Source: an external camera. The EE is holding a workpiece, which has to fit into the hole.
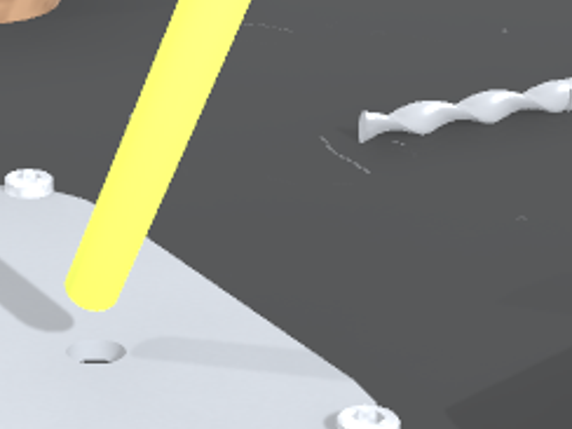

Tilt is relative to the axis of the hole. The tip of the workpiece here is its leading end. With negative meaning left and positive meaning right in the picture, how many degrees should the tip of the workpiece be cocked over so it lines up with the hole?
15°

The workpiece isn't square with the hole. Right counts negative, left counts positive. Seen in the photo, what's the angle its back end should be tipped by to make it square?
15°

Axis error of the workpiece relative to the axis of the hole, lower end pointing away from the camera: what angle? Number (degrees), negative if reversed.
+29

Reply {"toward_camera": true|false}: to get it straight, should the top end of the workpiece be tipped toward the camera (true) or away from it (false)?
{"toward_camera": false}

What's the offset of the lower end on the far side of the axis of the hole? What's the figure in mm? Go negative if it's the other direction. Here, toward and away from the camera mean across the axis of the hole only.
-0.5

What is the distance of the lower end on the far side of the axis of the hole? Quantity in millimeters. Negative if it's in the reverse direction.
-0.5

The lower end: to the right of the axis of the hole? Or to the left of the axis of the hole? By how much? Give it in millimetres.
0.6 mm left

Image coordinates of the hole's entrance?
(96, 351)

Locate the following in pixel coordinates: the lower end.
(91, 288)

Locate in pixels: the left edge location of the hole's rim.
(66, 351)

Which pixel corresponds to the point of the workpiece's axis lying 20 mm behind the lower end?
(148, 156)

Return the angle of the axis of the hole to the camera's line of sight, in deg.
66

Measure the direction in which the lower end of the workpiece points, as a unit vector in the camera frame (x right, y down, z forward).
[-0.23, 0.48, 0.85]

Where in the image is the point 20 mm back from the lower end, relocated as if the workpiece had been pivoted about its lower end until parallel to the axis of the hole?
(94, 93)

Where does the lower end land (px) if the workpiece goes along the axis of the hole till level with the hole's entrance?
(90, 353)
